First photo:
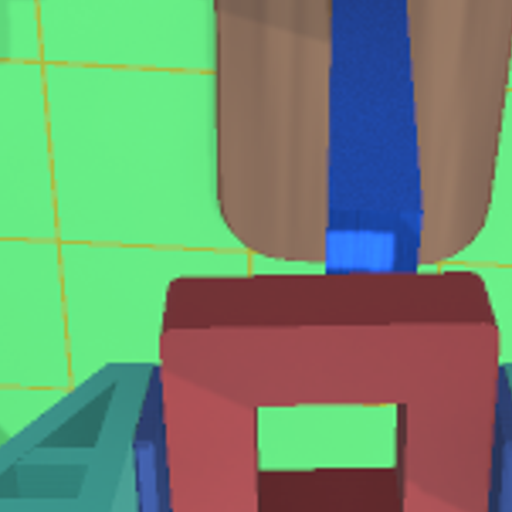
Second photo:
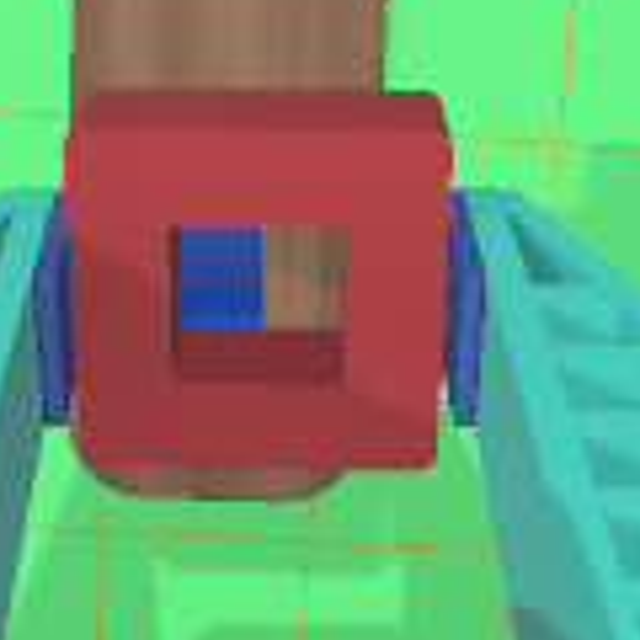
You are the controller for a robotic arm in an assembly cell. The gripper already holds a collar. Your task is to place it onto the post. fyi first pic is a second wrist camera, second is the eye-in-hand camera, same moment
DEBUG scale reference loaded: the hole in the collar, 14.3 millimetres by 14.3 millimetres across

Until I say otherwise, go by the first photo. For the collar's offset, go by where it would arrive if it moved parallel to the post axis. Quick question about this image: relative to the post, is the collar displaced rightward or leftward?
It's displaced leftward.
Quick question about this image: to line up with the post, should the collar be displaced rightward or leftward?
It should be displaced rightward.
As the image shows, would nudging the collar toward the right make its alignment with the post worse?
No
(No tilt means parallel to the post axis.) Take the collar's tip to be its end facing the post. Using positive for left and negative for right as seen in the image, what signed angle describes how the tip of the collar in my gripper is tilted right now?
3°
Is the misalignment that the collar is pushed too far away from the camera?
Yes
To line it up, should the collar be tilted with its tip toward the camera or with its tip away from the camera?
Tilt it 9° with its tip toward the camera.
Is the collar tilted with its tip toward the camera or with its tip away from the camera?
It's tilted 9° with its tip away from the camera.
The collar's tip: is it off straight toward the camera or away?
Away, by 9°.
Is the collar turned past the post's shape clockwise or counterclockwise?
counterclockwise
